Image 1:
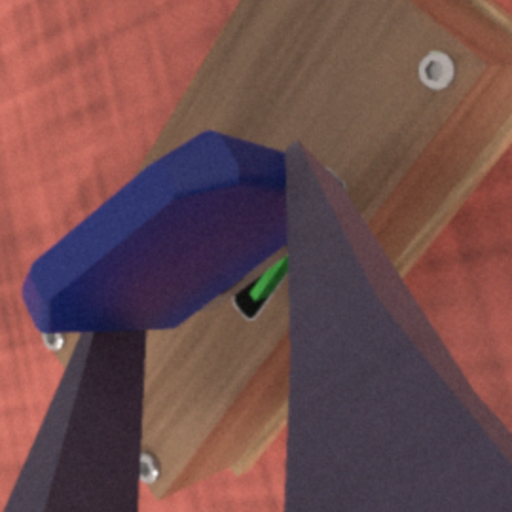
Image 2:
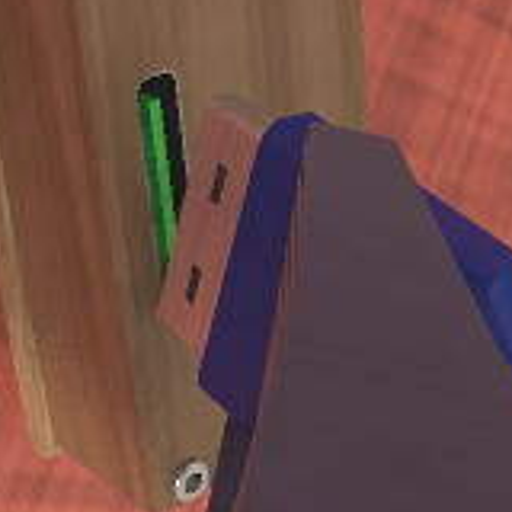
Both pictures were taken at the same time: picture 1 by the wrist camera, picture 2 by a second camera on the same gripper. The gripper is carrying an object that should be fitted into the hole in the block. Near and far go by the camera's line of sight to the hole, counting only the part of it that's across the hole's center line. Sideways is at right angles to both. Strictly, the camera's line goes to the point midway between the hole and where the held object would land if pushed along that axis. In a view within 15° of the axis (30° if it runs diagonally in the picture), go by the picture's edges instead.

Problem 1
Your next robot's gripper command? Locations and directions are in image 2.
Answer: Tilt the object's rear end 11° up in the image and 9° towards the camera, pivoting on its tip. Turn it 12° counterclockwise, as seen from its rear end. Then push it straight in.
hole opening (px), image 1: (286, 246)
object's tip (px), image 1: (269, 250)
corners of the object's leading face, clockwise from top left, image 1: (194, 289), (333, 182), (350, 208), (208, 315)
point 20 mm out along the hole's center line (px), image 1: (219, 261)
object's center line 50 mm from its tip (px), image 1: (111, 233)
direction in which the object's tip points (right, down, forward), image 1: [0.51, 0.16, 0.84]
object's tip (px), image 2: (195, 209)
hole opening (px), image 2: (170, 198)
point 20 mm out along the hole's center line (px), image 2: (270, 245)
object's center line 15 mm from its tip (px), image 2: (272, 270)
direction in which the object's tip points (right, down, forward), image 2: [-0.66, -0.46, 0.59]
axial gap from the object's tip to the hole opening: 5.3 mm
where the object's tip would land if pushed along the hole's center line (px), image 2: (170, 197)
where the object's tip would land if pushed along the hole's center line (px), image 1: (286, 246)
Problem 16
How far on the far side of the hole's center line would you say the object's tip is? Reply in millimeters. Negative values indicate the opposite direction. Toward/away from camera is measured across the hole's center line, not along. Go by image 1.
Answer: 0.0
